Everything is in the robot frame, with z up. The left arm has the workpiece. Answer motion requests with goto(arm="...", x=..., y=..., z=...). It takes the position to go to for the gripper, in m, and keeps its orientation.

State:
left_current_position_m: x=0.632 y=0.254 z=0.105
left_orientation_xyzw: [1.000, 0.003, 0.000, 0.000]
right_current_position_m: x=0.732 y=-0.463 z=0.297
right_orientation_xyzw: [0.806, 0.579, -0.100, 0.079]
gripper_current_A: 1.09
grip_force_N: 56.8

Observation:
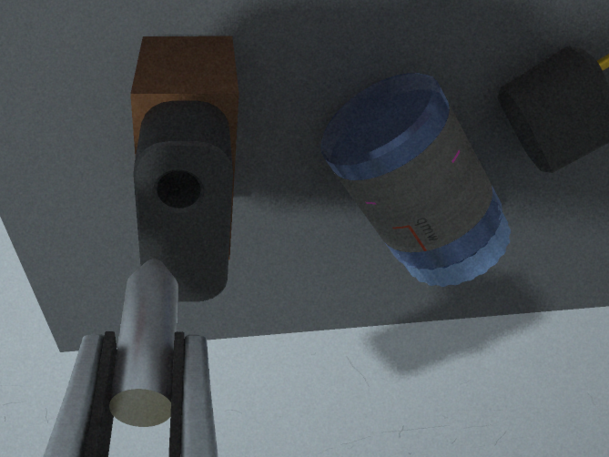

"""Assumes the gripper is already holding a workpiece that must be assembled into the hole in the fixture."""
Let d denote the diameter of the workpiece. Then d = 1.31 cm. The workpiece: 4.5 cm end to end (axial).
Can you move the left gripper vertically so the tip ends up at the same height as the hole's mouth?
goto(arm="left", x=0.632, y=0.254, z=0.072)
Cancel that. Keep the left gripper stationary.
goto(arm="left", x=0.632, y=0.254, z=0.105)
